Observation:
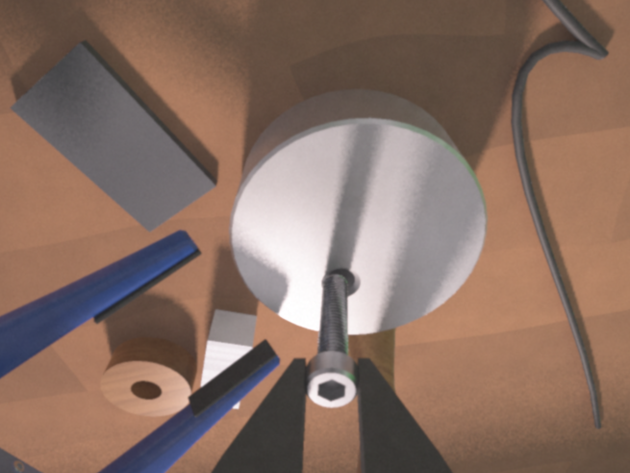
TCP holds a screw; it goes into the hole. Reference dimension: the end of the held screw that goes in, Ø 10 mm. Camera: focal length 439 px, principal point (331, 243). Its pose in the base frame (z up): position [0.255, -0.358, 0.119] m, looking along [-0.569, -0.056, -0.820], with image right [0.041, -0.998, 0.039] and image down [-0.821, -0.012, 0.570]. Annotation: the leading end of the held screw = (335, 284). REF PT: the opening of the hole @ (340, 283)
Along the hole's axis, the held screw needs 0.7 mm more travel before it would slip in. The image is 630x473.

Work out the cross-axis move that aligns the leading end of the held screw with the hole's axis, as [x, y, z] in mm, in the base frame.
[0.1, -2.3, 0.0]

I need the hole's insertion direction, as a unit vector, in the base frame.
[0.00, 0.00, -1.00]

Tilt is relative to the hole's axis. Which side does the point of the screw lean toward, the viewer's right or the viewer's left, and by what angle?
The viewer's right, 3°

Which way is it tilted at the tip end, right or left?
right

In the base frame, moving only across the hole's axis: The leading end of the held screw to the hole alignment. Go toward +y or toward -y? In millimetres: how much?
-y, 2.3 mm

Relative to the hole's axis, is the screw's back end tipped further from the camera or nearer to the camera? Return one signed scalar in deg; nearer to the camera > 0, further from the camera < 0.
6

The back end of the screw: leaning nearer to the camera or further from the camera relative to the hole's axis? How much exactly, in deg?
nearer, 6 degrees

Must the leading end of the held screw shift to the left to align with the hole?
no

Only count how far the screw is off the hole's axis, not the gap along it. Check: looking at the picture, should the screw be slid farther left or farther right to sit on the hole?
Farther right

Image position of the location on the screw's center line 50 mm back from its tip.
(331, 383)

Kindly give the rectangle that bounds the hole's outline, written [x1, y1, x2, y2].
[326, 271, 355, 294]

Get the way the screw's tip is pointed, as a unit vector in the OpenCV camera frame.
[0.03, -0.49, 0.87]

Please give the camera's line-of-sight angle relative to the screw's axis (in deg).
34 degrees

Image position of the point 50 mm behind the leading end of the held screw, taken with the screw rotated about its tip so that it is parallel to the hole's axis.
(342, 395)

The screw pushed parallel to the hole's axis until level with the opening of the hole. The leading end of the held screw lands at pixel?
(334, 283)

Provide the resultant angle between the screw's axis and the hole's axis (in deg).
7 degrees
